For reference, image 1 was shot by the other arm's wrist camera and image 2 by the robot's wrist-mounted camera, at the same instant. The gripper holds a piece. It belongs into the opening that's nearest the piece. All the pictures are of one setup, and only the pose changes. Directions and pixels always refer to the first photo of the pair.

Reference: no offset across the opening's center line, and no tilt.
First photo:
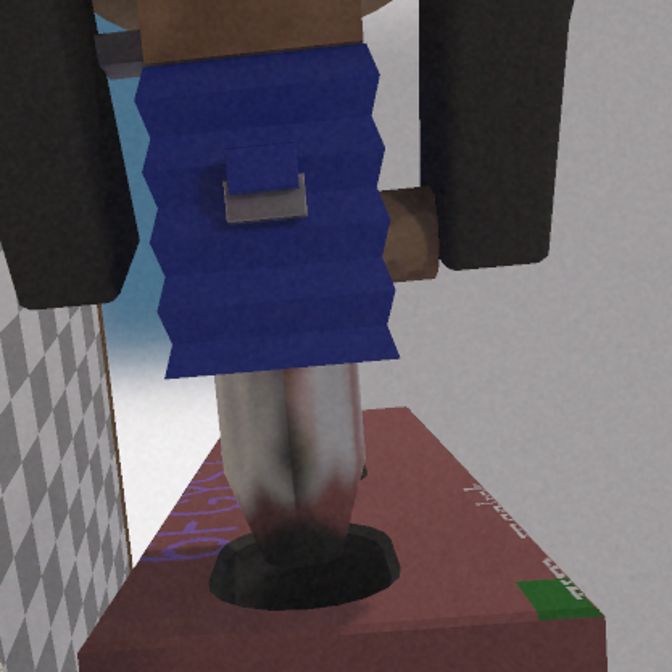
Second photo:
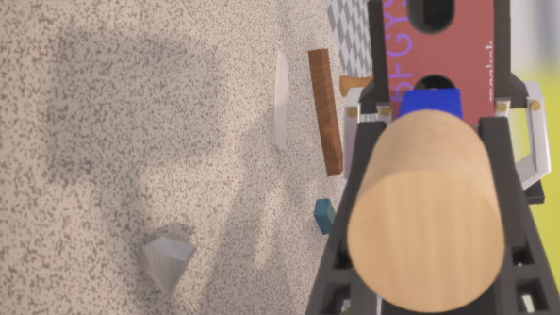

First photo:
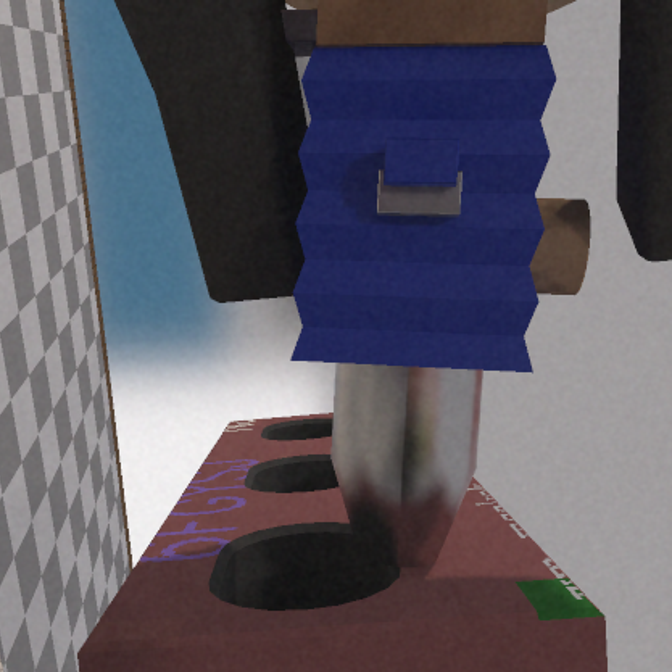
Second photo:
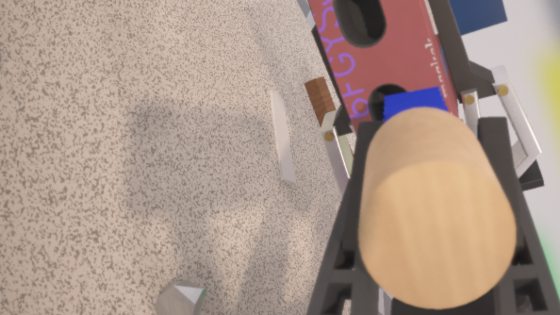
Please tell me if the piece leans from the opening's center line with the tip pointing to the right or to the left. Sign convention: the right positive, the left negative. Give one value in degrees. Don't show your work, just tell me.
-7
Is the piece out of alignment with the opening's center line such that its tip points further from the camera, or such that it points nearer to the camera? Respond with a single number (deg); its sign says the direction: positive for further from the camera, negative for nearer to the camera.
0
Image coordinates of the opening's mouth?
[304, 559]
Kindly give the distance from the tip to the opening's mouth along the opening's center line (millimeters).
0.6
